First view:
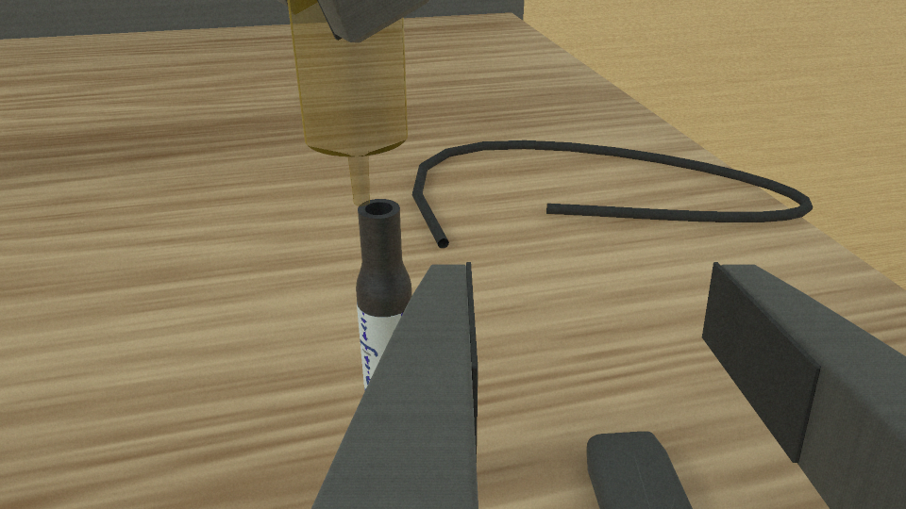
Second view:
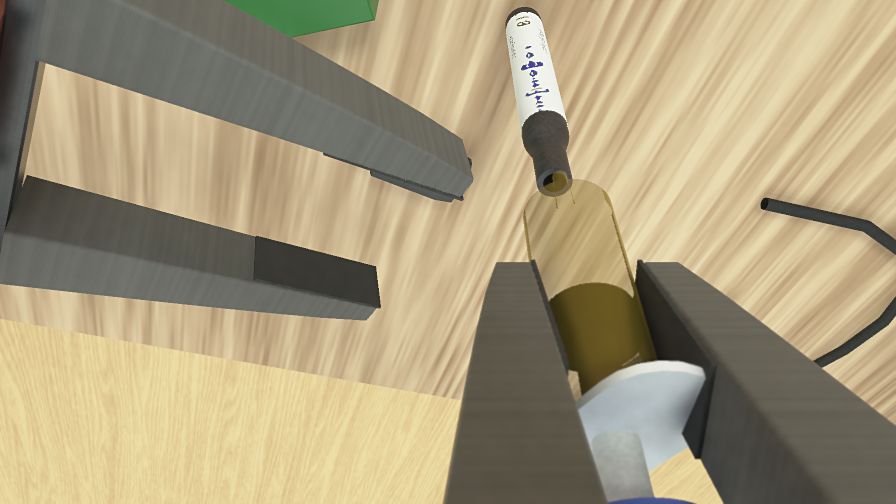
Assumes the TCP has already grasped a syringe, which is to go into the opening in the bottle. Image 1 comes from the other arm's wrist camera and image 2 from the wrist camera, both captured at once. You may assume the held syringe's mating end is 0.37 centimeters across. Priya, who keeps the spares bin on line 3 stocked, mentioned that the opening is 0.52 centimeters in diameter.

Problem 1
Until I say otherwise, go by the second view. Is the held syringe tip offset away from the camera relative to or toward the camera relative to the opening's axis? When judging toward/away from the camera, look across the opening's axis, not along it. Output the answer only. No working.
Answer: Toward
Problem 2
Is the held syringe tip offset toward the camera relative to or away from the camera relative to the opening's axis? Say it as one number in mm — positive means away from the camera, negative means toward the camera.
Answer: -3
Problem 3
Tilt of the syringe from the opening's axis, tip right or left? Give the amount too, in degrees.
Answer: 0 degrees
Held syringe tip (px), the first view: [361, 202]
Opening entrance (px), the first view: [378, 208]
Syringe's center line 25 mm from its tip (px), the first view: [351, 66]
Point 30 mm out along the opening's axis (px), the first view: [368, 45]
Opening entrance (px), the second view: [554, 182]
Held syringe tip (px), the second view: [559, 176]
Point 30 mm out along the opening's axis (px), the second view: [573, 279]
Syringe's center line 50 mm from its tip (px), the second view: [598, 363]
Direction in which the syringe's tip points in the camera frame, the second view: [0.00, -0.68, 0.74]
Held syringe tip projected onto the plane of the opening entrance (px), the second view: [558, 171]
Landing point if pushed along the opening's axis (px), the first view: [362, 211]
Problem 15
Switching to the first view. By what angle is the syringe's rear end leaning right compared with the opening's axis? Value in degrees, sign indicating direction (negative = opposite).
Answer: 0
